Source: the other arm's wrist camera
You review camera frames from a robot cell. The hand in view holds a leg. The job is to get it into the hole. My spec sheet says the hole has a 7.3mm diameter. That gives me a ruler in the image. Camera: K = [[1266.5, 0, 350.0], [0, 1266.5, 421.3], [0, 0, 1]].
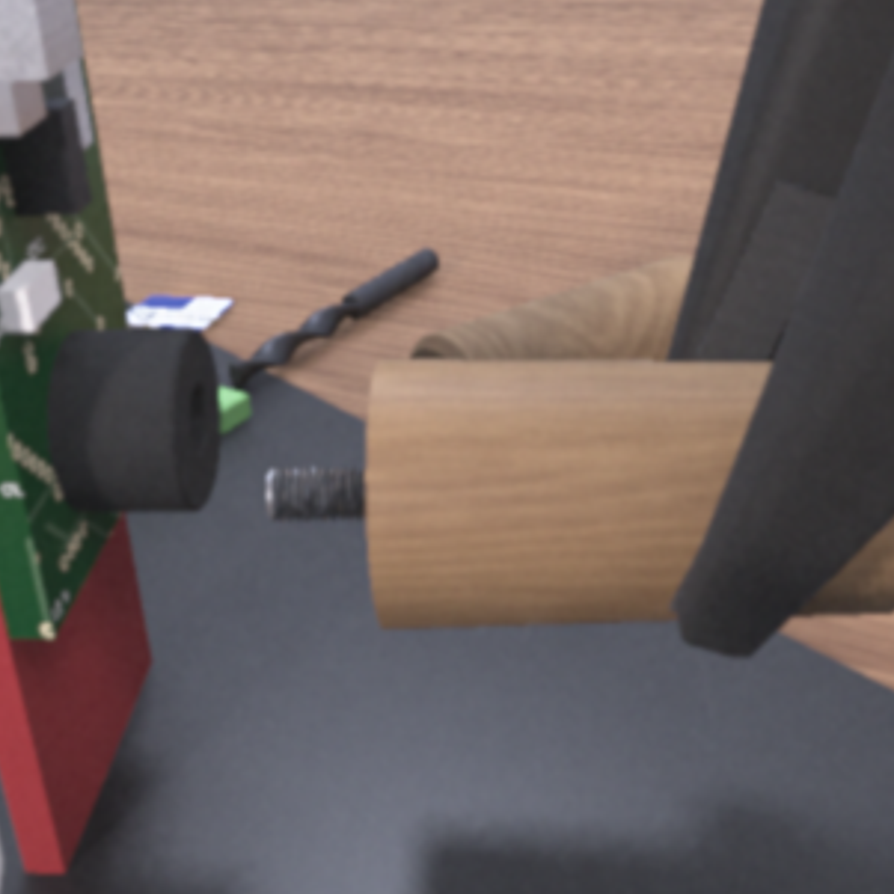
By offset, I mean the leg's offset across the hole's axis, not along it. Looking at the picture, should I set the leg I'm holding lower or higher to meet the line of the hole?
higher

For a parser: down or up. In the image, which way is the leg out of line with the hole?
down

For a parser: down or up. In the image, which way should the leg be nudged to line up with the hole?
up

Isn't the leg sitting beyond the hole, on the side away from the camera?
Yes
